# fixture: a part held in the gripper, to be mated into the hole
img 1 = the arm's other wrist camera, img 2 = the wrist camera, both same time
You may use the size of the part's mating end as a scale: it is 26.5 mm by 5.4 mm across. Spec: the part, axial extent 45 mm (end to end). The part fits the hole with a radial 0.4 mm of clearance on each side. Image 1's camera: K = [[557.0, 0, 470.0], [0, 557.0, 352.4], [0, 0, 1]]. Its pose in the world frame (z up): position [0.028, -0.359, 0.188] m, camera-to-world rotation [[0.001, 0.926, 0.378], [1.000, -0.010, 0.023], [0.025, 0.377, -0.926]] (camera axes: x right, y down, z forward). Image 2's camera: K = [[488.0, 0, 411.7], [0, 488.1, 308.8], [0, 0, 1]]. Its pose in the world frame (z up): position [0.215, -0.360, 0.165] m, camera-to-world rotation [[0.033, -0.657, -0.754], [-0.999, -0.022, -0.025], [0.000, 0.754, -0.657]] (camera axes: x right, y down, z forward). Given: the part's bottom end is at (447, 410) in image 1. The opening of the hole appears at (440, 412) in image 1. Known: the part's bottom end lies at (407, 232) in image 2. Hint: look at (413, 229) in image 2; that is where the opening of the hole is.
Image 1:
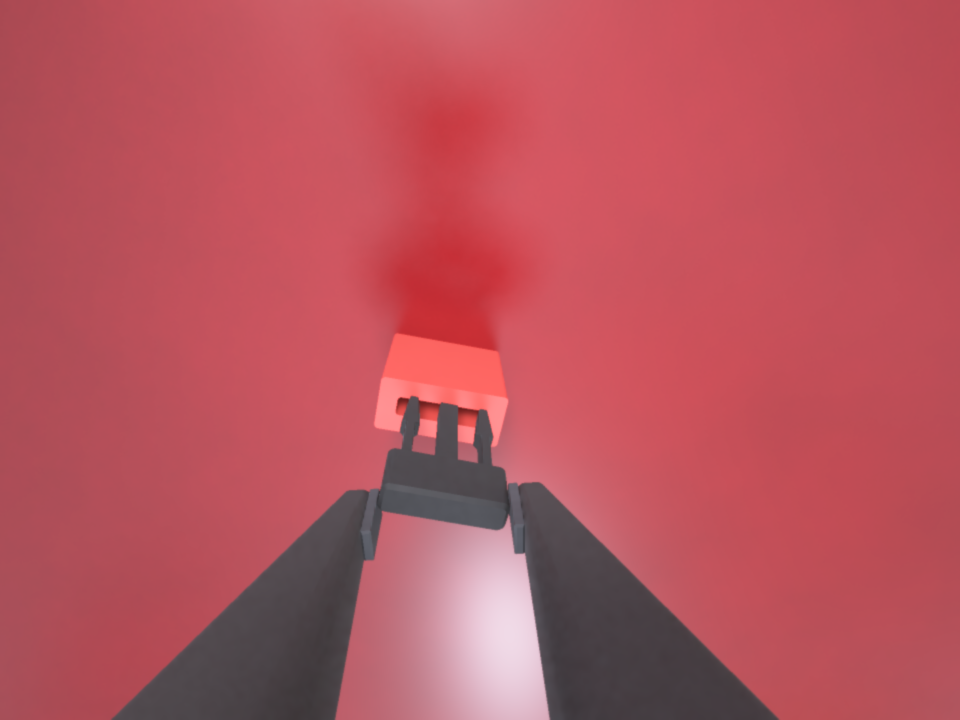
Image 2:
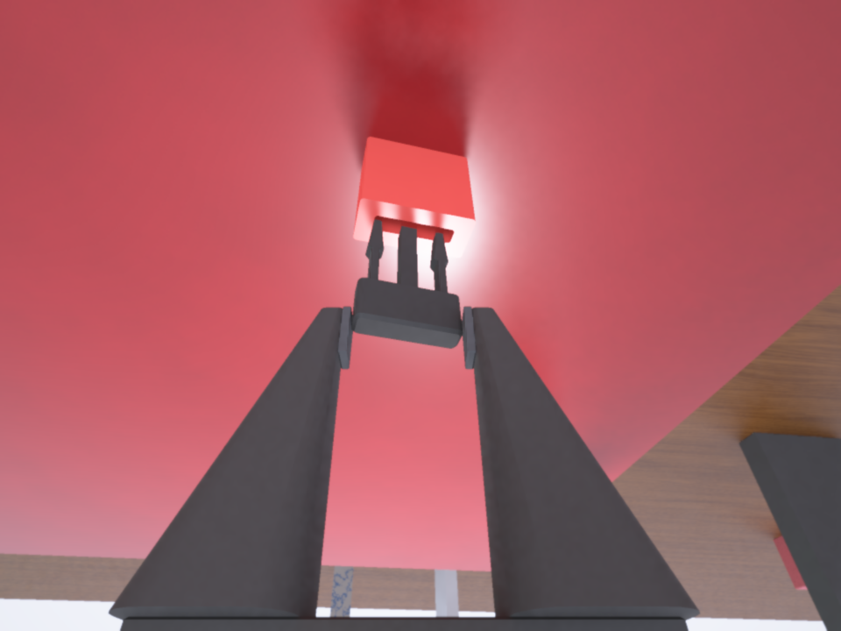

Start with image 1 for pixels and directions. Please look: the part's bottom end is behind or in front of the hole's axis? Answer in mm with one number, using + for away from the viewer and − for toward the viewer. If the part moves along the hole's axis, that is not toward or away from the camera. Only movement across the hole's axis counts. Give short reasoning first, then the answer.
Image 1: tip at (447, 410), hole at (440, 412)
Image 2: tip at (407, 232), hole at (413, 229)
Let g be the gap along the axis, d the offset away from image 1's camera, and s the offset to the right in image 1
s ≈ 2.0 mm
In image 1 it looks -0.9 mm out along the axis: 0.48 g + 0.88 d - 0.01 s = -0.9
In image 2 it looks 1.0 mm out along the axis: 0.64 g - 0.77 d - 0.07 s = 1.0
Solving: g = 0.3 mm, d = -1.2 mm
Final answer: -1.2

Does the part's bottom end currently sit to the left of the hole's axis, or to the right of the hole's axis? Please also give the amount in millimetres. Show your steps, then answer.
Tip at (447, 410), hole at (440, 412)
Gap along the axis ≈ 0.3 mm
Pushed straight in, it lands at (447, 409)
Its miss has a component of 6.7 px to the right
Scale that way ≈ 3.29 px/mm
Offset = 6.7 / 3.29 = 2.0 mm
Final answer: right, 2.0 mm

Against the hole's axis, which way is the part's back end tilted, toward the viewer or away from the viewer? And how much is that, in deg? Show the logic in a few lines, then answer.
Tip at (447, 410)
30 mm back along its center line: (445, 470)
If it were straight, that would be at (446, 466)
The difference has a component of 4.7 px away from the viewer
At about 3.34 px/mm, that's 4.7 / 3.34 = 1.4 mm
Its back end leans asin(1.4 / 30) = 3° that way, so its tip points toward the viewer
Final answer: away, 3 degrees

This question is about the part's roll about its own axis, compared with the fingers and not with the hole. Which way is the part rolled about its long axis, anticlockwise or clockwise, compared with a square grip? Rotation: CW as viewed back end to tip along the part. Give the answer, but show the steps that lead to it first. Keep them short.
Across its tip, its midline runs from (408, 402) to (485, 417)
Square in the fingers, that would run from (408, 411) to (486, 408)
So it's rolled about 15° clockwise
Final answer: clockwise

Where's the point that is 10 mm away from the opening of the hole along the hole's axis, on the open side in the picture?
(439, 429)

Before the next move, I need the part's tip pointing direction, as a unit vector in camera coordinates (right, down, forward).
[-0.02, -0.42, 0.91]

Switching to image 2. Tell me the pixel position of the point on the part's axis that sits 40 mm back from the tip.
(407, 320)

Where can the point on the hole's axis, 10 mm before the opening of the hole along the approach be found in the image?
(413, 250)

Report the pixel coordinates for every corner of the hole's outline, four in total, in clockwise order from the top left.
(375, 215), (455, 230), (450, 243), (371, 229)

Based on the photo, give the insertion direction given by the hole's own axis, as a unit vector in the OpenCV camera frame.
[0.00, -0.75, 0.66]

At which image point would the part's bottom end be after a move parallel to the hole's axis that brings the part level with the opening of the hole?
(407, 232)
